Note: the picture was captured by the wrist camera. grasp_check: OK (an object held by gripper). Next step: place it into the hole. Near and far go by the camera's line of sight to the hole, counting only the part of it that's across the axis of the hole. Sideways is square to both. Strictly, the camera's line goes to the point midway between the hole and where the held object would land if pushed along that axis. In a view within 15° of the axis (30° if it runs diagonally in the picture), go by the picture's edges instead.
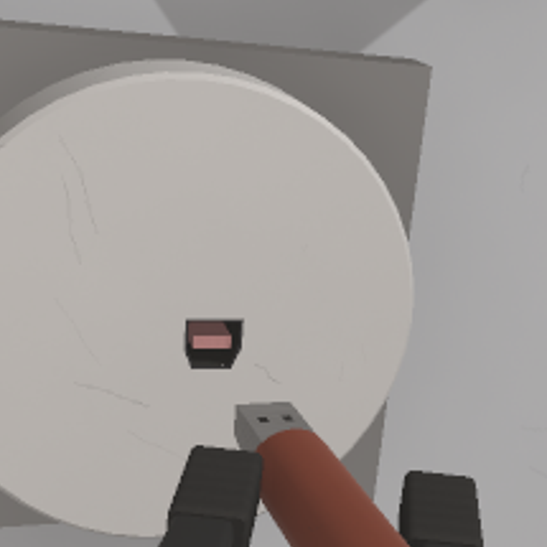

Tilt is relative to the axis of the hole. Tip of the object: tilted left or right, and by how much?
Left by 3°
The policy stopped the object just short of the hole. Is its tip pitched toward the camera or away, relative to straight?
Its tip is pitched toward the camera.
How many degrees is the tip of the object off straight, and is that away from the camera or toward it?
2°, toward the camera
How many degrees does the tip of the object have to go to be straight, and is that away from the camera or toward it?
2°, away from the camera
